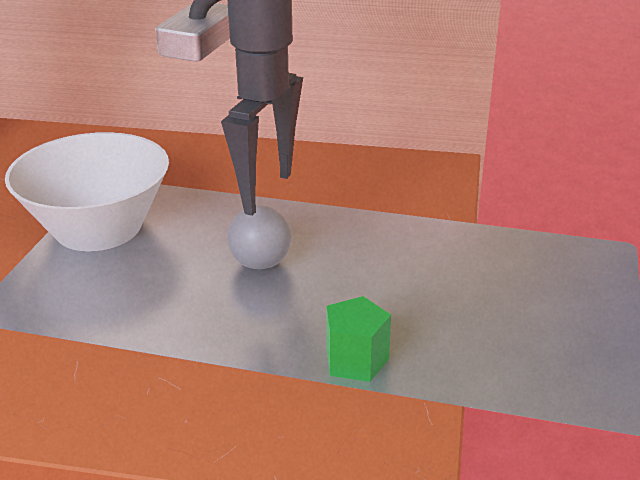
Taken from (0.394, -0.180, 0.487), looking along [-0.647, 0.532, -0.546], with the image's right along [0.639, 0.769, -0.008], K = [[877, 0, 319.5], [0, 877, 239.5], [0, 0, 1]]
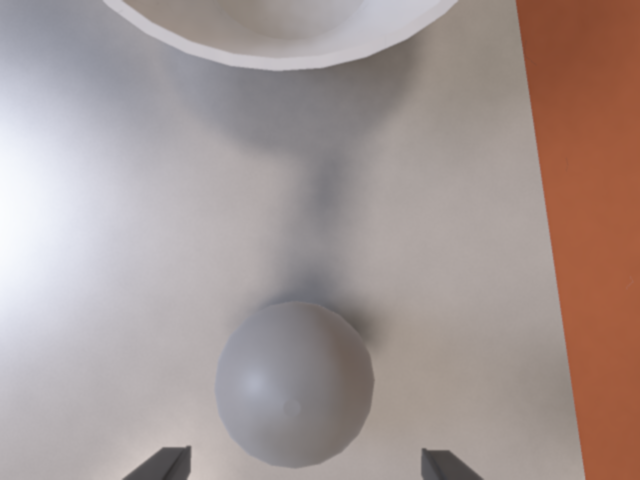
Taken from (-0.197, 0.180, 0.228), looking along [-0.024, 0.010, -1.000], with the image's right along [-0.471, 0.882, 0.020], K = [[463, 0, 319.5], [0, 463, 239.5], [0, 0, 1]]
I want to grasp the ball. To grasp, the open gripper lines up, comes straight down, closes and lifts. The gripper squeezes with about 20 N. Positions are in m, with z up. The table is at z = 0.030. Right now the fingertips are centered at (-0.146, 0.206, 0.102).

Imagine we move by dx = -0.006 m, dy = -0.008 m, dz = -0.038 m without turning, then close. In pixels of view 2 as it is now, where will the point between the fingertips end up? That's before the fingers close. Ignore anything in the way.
(296, 384)

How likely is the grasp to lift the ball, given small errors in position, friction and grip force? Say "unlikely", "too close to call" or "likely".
likely
